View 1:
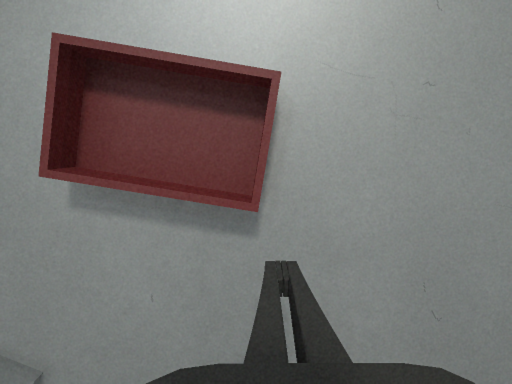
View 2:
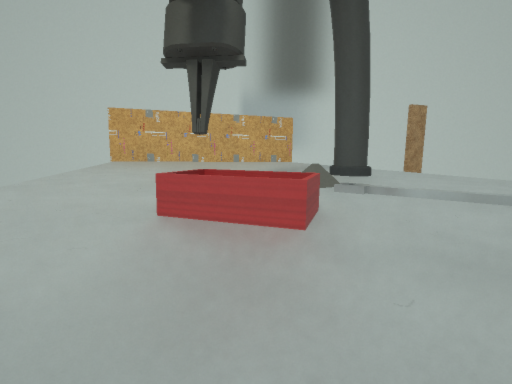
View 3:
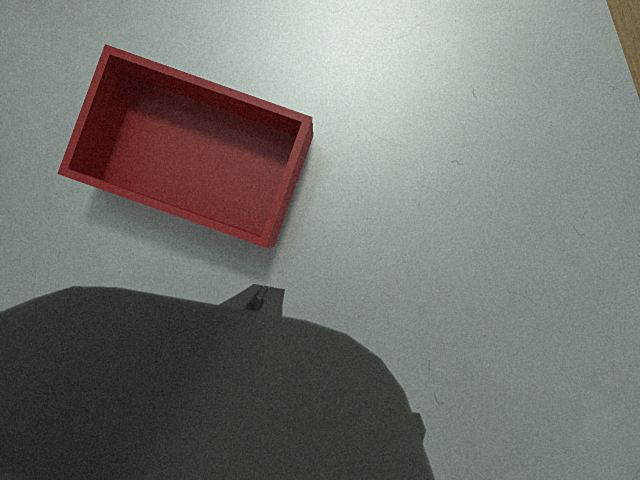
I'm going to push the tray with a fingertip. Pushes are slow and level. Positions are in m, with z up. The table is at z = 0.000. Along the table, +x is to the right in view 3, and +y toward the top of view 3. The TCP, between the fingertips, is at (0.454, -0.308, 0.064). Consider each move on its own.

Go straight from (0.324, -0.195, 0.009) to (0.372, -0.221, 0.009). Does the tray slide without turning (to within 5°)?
Yes

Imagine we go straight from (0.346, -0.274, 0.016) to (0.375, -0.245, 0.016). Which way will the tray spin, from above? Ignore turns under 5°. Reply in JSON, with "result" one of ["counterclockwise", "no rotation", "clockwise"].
{"result": "clockwise"}

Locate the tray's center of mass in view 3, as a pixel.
(198, 155)

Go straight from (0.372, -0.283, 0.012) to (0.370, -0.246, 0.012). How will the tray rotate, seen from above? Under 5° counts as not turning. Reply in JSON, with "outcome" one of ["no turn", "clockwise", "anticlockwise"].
{"outcome": "clockwise"}

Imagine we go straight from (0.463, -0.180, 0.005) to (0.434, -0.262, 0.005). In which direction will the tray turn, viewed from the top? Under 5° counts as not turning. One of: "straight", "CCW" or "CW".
CW

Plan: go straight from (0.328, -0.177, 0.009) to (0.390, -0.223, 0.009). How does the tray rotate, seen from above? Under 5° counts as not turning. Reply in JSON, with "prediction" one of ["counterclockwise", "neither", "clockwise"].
{"prediction": "neither"}

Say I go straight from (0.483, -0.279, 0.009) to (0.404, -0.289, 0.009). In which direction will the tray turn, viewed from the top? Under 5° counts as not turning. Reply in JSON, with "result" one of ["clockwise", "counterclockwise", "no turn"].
{"result": "clockwise"}

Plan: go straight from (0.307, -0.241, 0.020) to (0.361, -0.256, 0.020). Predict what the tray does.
It slides, and turns counterclockwise by about 10° (seen from above).
